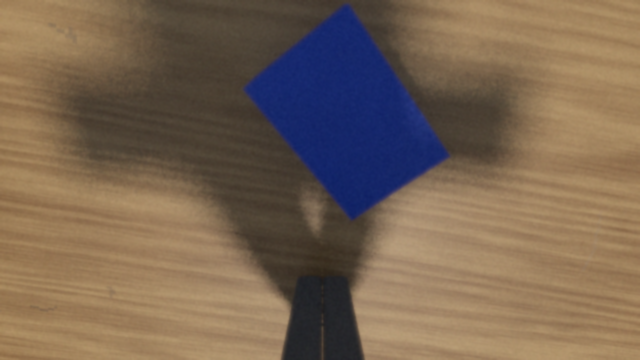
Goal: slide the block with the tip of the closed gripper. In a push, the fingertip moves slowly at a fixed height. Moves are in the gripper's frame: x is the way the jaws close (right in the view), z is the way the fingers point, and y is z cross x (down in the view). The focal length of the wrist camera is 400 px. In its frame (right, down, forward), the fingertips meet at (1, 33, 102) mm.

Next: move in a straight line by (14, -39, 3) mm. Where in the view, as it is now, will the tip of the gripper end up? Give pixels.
(386, 167)

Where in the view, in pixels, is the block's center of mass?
(348, 115)

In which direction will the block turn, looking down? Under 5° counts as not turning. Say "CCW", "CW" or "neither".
CCW

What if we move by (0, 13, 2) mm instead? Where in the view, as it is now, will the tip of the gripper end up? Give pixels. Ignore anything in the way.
(323, 339)
